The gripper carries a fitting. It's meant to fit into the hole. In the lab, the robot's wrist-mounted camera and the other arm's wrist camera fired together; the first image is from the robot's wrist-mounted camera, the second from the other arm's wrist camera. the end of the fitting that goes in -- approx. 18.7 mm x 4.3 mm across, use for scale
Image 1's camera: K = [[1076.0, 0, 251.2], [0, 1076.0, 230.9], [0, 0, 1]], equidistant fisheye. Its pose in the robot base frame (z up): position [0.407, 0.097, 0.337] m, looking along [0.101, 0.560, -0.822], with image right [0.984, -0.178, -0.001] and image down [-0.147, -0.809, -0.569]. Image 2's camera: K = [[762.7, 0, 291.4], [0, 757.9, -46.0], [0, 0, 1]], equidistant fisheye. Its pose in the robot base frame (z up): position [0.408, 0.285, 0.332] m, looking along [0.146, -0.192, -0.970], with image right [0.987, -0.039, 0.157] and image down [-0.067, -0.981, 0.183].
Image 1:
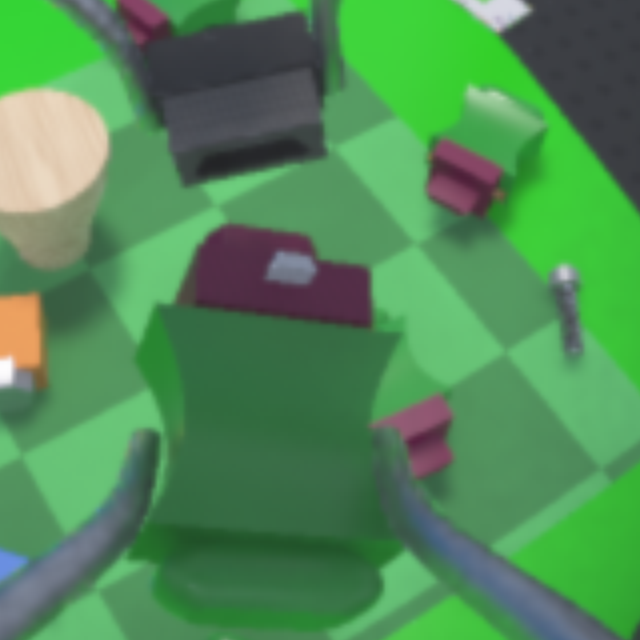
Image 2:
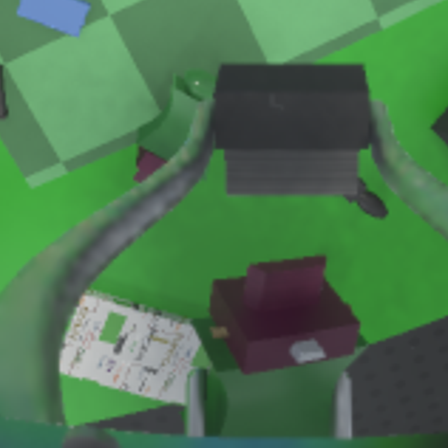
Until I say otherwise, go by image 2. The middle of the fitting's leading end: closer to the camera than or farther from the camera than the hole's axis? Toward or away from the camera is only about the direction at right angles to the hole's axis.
Closer

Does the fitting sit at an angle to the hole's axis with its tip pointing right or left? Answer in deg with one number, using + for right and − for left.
8

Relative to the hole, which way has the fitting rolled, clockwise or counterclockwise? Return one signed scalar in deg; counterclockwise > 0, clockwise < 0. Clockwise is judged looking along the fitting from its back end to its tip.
-24

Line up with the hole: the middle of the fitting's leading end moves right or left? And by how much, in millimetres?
0.0 mm

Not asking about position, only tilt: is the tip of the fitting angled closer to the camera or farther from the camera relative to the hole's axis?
Farther

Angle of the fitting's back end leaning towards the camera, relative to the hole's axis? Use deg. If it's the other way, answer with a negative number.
4

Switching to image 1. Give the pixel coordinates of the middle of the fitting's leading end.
(264, 235)

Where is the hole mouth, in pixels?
(251, 155)

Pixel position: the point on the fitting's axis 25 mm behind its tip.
(265, 378)

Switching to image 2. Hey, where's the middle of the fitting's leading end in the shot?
(292, 264)

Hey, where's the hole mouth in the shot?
(291, 181)

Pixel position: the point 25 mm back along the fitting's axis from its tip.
(276, 350)

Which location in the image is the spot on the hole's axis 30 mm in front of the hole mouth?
(291, 291)

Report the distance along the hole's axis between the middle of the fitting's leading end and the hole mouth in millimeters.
18.4 mm

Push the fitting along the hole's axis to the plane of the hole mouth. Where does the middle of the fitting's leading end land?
(292, 193)

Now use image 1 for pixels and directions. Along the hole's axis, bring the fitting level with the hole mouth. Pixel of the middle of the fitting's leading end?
(247, 141)
